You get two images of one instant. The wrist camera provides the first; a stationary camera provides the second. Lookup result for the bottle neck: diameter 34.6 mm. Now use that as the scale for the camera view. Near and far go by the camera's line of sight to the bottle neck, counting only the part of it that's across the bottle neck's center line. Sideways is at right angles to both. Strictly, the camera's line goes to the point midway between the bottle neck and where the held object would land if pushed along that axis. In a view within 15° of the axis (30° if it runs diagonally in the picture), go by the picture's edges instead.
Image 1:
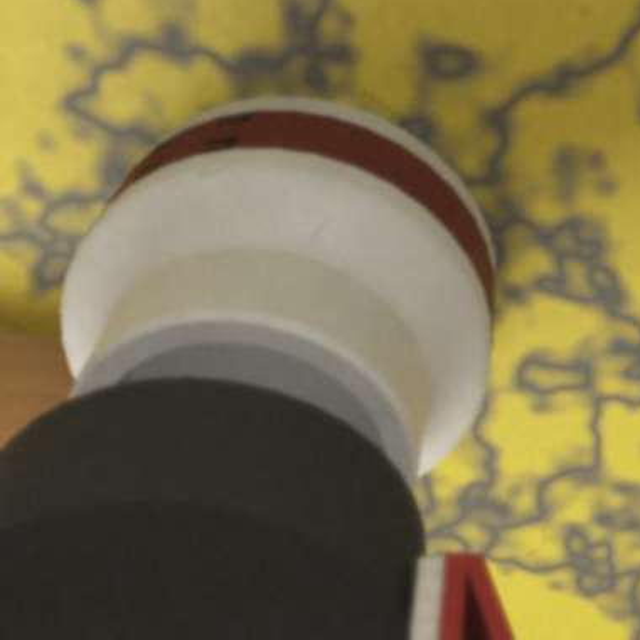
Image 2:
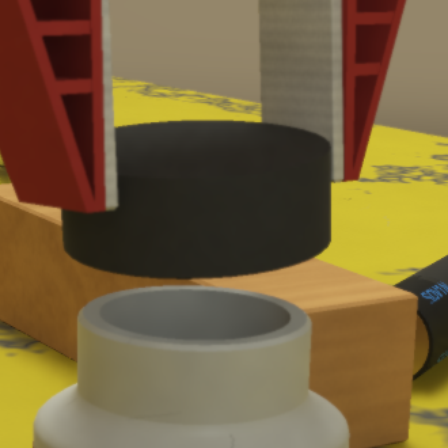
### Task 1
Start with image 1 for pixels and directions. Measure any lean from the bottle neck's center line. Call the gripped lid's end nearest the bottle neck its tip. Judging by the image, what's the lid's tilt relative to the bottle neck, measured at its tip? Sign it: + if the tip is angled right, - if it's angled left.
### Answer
-4°
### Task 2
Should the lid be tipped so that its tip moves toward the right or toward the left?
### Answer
Its tip should move toward the right.
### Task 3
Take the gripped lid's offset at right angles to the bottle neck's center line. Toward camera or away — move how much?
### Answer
1.0 mm toward the camera.
